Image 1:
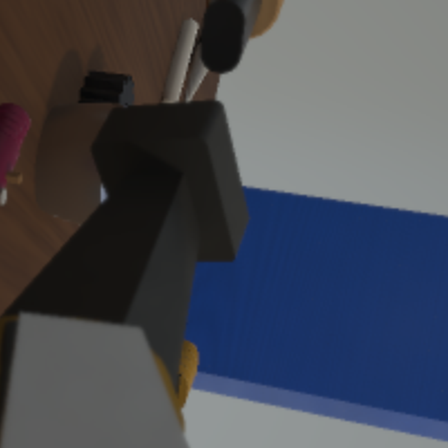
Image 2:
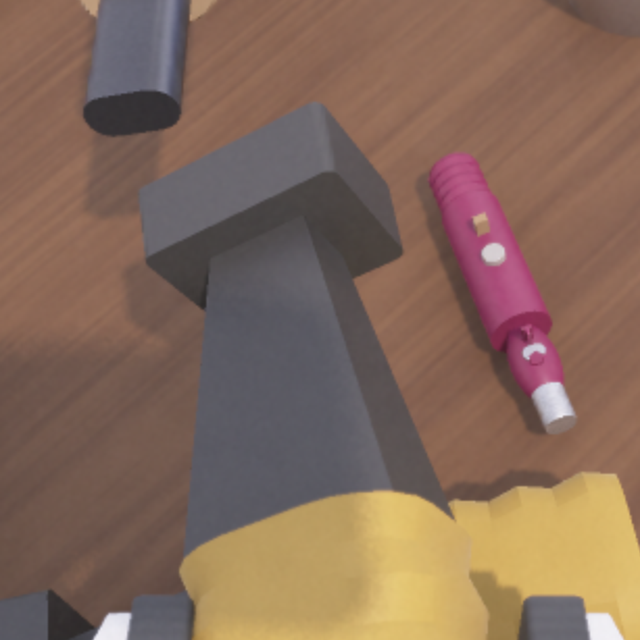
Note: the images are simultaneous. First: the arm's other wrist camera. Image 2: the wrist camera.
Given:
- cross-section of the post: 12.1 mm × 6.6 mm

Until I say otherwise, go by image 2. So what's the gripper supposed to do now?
Tilt the grasped cover's rear end 9.6 deg left, pivoting on its leading end. Twist it 15.0 deg clockwise, as seen from its rear end. Shift the grasped cover 16 mm left and 4 mm farther from the camera. Then push it straight on.

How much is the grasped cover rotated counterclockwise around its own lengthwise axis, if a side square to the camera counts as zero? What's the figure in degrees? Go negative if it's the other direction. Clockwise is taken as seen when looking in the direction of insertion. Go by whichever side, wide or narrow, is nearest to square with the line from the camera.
24.4

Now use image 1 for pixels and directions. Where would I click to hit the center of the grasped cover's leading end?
(181, 165)

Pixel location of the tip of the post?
(222, 37)

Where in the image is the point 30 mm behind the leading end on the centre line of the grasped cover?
(123, 295)

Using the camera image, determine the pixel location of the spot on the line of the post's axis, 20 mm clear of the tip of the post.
(197, 92)

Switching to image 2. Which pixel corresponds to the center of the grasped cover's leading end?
(265, 189)

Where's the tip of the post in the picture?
(131, 113)

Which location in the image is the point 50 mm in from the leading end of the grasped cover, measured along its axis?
(333, 586)

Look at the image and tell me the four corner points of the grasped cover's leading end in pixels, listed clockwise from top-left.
(132, 190), (318, 96), (392, 188), (221, 268)

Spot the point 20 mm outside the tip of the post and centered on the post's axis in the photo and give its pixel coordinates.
(116, 244)

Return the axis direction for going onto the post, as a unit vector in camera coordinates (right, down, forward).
[0.00, -0.89, 0.47]

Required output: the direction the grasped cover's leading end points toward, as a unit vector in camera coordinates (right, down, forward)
[-0.17, -0.88, 0.44]

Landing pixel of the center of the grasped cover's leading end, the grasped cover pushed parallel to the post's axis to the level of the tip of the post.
(269, 108)

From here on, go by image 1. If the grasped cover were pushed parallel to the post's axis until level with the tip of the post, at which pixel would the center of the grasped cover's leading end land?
(197, 129)

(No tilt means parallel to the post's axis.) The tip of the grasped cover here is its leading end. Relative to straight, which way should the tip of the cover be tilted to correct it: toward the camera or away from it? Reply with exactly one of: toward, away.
away
